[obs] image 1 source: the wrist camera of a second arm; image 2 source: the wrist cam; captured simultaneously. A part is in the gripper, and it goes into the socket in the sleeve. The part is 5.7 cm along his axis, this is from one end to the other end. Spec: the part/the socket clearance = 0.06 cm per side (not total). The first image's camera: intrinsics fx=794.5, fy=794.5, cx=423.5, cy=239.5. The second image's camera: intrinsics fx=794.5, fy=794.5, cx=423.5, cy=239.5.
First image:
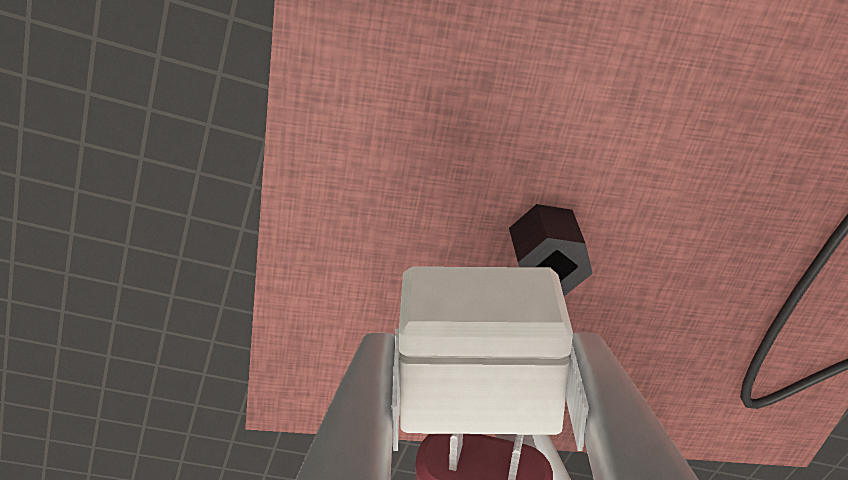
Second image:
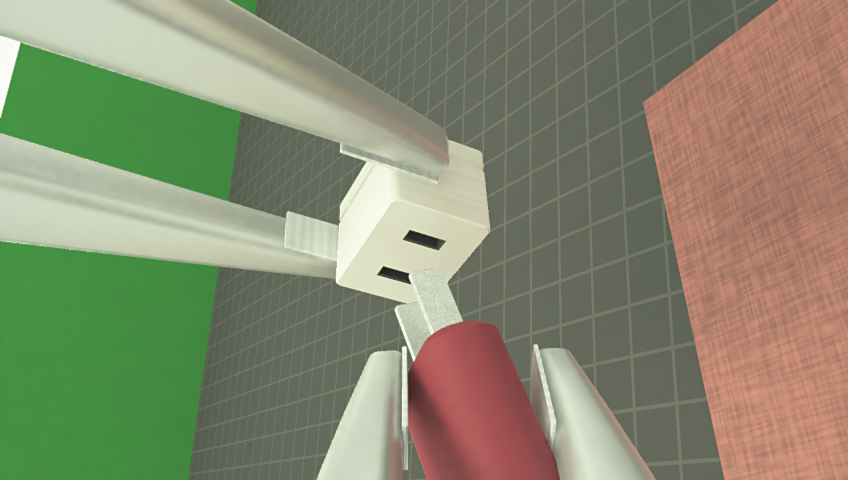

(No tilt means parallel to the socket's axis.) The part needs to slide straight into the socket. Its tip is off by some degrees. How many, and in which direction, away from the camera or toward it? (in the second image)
9 degrees, toward the camera.
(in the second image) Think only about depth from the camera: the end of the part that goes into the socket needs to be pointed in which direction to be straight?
Away from the camera
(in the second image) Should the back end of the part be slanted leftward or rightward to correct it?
It should be slanted leftward.
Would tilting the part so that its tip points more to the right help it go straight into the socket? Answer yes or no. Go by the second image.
yes
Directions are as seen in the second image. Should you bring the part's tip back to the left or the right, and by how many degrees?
The right, 18°
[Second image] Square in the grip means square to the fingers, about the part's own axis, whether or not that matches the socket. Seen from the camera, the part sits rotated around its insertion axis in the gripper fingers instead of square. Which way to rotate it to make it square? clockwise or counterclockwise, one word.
counterclockwise
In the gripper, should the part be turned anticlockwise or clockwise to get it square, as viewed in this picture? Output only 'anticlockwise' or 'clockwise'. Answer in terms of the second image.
anticlockwise
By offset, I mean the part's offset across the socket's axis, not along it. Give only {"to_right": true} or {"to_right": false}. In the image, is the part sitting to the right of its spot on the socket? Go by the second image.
{"to_right": true}
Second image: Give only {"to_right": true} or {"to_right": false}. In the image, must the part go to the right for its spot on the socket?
{"to_right": false}
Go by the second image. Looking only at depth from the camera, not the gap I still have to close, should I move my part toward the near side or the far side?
Toward the far side.
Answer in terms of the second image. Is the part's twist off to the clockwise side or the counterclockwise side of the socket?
counterclockwise
